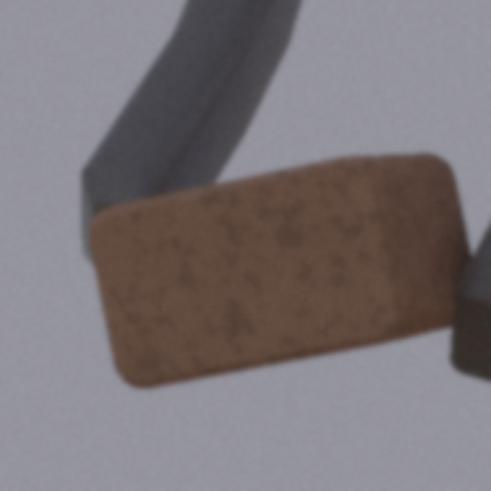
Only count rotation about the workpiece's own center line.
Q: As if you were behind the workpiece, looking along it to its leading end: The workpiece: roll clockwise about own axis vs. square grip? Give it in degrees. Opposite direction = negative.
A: 25
